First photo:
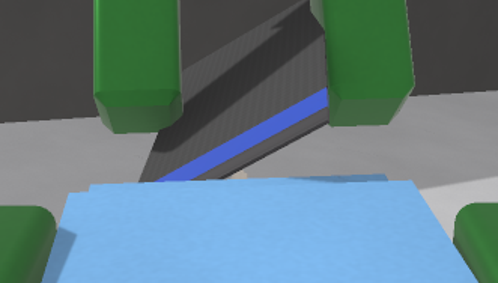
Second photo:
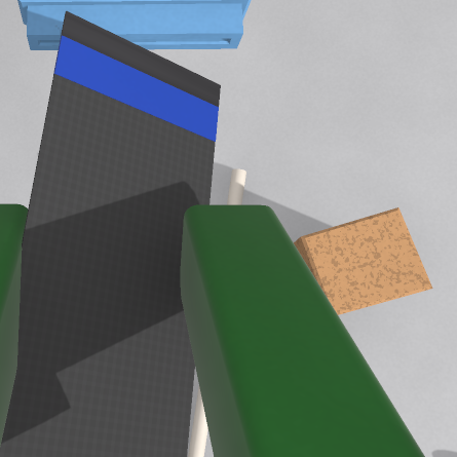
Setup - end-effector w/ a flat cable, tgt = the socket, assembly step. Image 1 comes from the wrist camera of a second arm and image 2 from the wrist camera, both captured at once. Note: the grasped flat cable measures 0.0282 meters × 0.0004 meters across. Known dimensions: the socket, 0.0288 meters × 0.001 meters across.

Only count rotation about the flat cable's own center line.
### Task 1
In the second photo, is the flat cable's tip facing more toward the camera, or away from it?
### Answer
Away
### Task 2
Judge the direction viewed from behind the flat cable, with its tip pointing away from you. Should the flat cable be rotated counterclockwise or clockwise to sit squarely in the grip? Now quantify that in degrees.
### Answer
Counterclockwise, 31 degrees
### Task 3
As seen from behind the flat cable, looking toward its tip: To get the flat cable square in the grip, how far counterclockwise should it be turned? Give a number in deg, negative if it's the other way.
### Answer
31
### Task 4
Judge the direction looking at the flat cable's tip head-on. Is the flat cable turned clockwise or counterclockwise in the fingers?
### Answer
Counterclockwise
